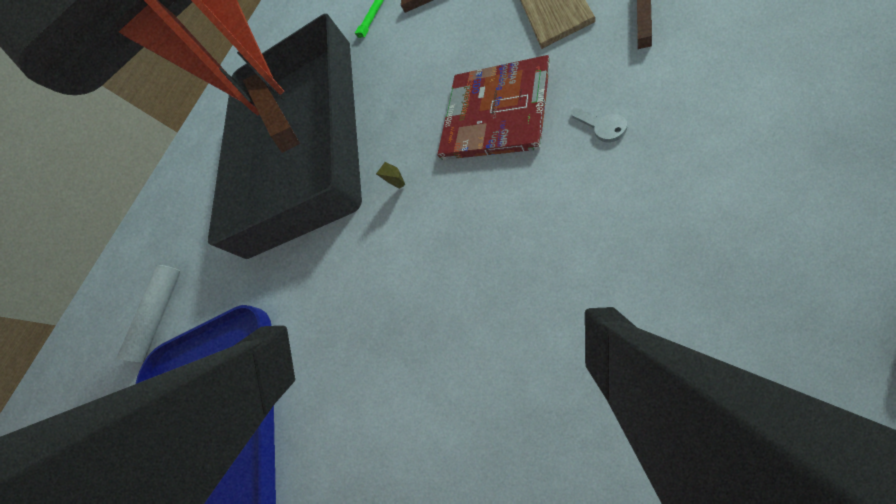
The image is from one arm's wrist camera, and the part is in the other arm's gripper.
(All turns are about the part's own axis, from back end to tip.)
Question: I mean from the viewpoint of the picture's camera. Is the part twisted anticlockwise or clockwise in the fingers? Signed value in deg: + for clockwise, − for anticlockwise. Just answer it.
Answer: 15

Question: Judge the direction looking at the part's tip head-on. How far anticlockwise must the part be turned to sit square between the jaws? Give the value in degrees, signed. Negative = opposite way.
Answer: 15

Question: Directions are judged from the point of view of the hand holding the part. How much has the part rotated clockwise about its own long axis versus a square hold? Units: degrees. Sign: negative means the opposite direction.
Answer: -15
